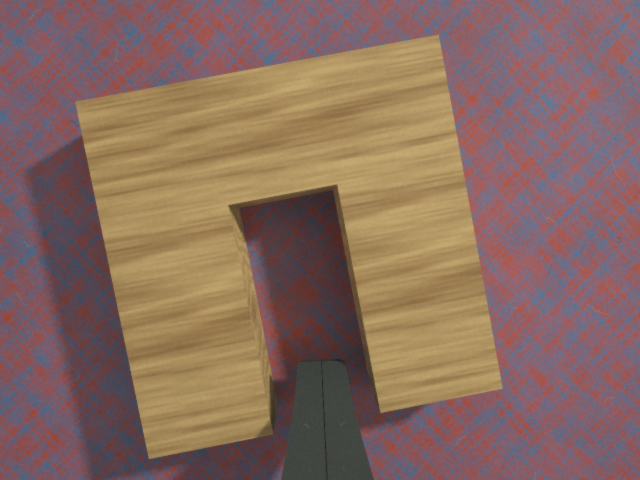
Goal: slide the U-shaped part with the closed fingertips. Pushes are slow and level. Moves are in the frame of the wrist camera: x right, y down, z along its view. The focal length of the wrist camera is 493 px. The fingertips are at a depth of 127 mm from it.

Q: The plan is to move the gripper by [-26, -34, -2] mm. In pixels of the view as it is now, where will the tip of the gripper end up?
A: [219, 239]

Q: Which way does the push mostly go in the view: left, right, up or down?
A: up

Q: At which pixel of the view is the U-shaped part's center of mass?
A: [291, 232]

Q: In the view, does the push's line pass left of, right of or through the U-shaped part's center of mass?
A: Left of it

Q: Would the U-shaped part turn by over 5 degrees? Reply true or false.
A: true

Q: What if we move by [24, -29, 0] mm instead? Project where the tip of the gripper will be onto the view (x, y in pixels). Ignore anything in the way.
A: [413, 261]
